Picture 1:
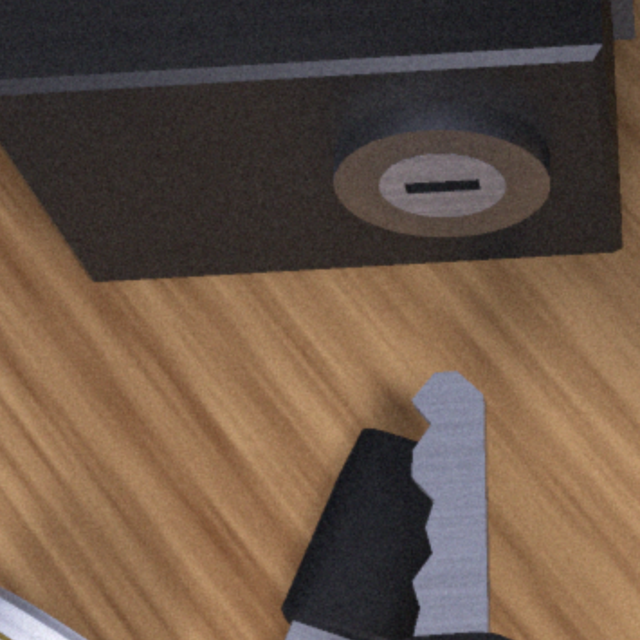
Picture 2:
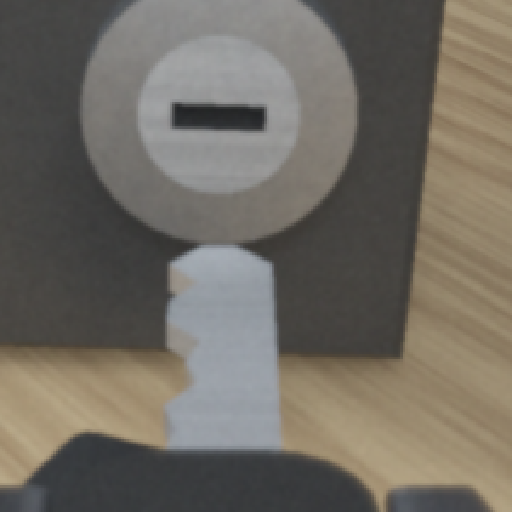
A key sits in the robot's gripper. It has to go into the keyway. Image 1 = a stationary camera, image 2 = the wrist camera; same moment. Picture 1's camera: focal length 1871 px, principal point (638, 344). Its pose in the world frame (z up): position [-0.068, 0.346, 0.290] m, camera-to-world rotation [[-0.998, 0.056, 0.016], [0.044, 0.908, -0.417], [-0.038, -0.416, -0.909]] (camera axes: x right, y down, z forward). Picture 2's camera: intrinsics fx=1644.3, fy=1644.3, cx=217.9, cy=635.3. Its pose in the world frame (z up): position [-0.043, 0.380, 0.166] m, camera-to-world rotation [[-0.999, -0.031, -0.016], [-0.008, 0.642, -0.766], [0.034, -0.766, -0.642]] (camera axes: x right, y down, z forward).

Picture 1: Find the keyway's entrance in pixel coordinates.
(442, 186)
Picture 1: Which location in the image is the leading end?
(447, 375)
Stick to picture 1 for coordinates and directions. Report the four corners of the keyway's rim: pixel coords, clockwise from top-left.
(404, 183), (478, 178), (480, 189), (407, 193)
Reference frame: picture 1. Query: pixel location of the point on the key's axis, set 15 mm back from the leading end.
(448, 508)
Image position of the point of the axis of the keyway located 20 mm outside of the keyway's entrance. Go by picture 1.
(442, 350)
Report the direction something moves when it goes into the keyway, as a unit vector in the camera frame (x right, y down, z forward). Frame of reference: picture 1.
[-0.04, -0.91, 0.42]
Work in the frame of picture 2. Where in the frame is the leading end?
(218, 258)
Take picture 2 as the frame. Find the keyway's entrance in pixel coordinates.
(218, 117)
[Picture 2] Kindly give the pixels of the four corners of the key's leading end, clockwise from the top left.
(202, 245), (234, 245), (233, 271), (202, 271)
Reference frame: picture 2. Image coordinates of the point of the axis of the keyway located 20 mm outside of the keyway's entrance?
(217, 220)
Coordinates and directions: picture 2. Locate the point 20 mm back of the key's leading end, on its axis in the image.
(218, 396)
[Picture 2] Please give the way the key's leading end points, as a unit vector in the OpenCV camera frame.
[0.00, -0.64, 0.77]
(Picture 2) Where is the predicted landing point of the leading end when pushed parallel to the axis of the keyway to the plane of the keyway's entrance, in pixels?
(220, 141)
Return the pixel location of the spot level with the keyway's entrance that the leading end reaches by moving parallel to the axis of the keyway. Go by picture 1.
(446, 196)
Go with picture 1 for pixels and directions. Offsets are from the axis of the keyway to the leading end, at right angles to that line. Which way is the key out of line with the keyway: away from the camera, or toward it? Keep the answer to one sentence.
It is out of line away from the camera.
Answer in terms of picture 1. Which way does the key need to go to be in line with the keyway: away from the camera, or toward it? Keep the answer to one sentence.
It needs to go toward the camera.
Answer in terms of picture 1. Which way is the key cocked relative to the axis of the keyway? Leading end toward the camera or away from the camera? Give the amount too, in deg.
0.1° away
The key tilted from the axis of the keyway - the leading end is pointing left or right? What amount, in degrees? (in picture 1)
0.4° left
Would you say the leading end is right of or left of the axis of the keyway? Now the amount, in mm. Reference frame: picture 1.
0.5 mm right
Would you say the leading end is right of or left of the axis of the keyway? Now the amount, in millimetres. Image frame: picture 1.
0.5 mm right
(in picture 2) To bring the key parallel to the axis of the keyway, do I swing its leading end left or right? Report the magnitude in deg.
0.4° right
